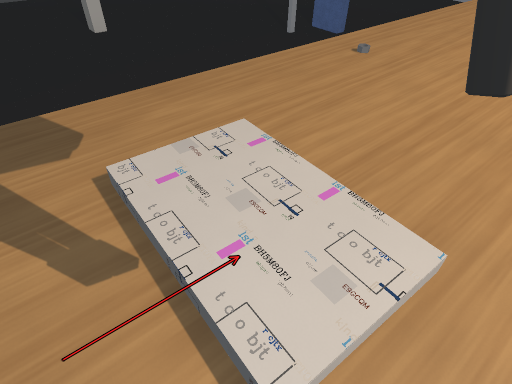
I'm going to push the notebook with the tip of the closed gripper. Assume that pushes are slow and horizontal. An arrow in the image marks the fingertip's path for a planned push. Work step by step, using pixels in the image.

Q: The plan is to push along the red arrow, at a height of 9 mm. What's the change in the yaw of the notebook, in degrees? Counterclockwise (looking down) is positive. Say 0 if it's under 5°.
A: Center of mass: (253, 214)
Path: (63, 359) to (238, 256)
Looking along the push, its line passes 19 mm right of the center of mass.
Pushing on the right turns it counterclockwise.
Answer: 12
